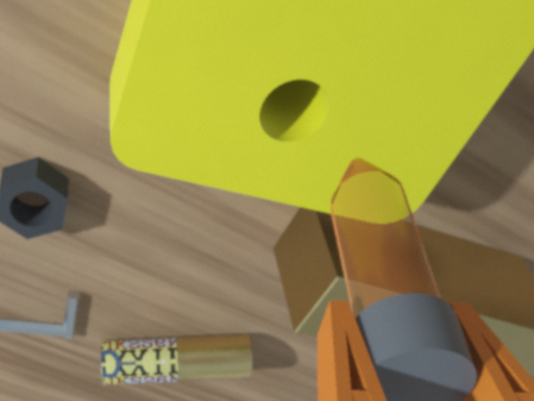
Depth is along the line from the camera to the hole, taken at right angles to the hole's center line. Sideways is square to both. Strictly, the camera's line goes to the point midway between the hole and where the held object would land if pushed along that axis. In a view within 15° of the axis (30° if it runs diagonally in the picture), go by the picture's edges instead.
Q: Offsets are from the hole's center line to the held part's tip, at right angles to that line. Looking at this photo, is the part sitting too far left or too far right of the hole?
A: It's sitting too far right.
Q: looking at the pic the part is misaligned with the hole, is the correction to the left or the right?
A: to the left
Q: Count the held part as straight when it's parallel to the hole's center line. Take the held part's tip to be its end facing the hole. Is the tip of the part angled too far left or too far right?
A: Too far right
